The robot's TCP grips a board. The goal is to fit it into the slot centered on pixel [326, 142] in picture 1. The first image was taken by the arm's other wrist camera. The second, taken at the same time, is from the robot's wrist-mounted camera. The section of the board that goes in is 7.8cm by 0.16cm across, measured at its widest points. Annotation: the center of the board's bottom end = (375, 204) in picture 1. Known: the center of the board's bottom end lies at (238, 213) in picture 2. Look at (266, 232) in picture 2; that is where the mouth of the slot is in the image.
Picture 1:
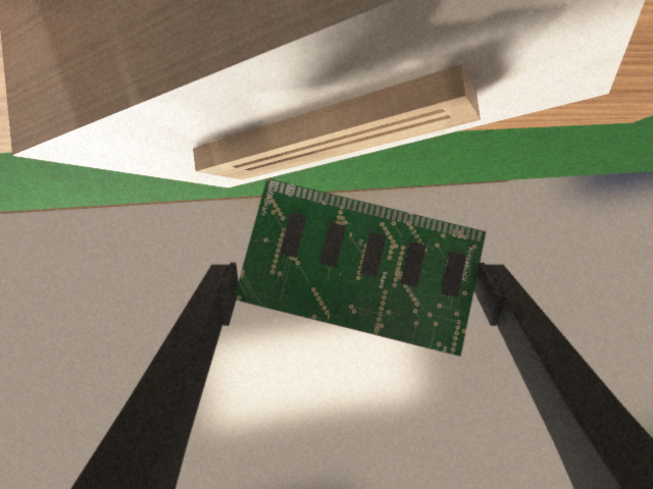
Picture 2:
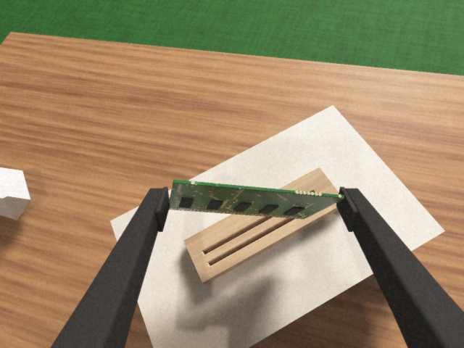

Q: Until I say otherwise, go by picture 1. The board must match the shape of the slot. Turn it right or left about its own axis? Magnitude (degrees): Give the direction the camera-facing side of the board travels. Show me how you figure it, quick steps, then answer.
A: Across its leading end, its midline runs from (271, 179) to (480, 230)
Matched to the slot, that would run from (287, 194) to (487, 218)
So it's rolled about 28° right
Final answer: left, 28°
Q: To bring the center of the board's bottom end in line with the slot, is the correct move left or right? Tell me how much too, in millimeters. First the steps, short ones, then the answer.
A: Leading end at (375, 204), slot at (326, 142)
Gap along the axis ≈ 22.7 mm
Pushed straight in, it lands at (367, 141)
Its miss has a component of 40.2 px right
Scale that way ≈ 2.92 px/mm
Offset = 40.2 / 2.92 = 13.8 mm
Final answer: left, 13.8 mm
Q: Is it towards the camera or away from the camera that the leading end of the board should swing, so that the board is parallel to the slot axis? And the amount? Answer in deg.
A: towards, 7°
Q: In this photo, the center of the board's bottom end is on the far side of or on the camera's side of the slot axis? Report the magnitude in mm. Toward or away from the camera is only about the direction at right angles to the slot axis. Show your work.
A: Picture 1: leading end at (375, 204), slot at (326, 142)
Picture 2: leading end at (238, 213), slot at (266, 232)
Let g be the gap along the axis, d the offset away from picture 1's camera, and s the offset to the right in picture 1
s ≈ 13.8 mm
In picture 1 it looks 23.4 mm out along the axis: 0.96 g + 0.27 d - 0.01 s = 23.4
In picture 2 it looks 11.9 mm out along the axis: 0.27 g + 0.96 d - 0.02 s = 11.9
Solving: g = 22.8 mm, d = 6.3 mm
Final answer: far side, 6.3 mm
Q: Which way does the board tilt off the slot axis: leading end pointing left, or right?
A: right
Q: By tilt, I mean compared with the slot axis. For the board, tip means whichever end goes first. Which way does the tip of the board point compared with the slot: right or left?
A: Right
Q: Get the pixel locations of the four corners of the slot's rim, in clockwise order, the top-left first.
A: (236, 165), (437, 110), (439, 112), (239, 166)
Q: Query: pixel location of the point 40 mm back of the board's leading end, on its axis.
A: (348, 317)
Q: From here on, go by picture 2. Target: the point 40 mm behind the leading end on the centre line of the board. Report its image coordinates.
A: (262, 191)
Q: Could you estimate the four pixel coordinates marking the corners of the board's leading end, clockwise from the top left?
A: (171, 206), (300, 216), (300, 219), (170, 209)
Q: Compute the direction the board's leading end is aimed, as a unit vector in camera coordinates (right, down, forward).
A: [-0.24, 0.35, 0.90]
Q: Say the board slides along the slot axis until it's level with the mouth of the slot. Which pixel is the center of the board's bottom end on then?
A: (242, 225)
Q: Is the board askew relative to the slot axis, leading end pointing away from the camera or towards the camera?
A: away
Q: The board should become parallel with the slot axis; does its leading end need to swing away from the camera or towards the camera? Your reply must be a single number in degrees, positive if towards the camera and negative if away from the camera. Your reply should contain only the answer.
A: 9
